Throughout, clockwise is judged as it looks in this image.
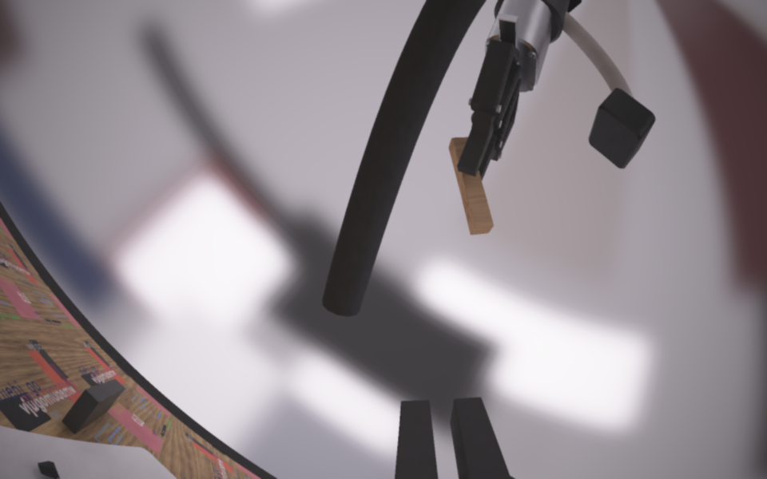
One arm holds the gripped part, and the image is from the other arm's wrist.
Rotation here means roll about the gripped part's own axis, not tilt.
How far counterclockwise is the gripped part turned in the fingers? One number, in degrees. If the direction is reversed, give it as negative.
-20
